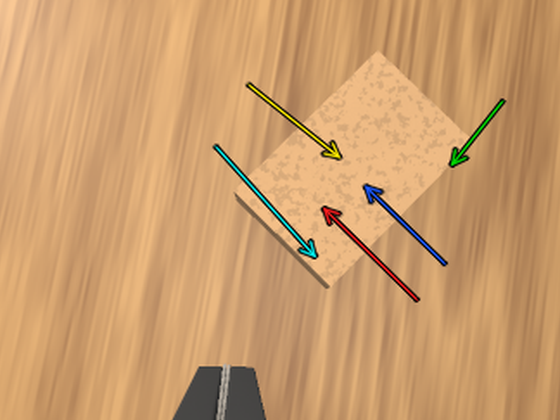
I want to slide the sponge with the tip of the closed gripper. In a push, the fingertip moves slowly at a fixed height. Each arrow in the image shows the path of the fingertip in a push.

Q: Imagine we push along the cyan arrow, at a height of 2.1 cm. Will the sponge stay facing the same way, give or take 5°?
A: No.
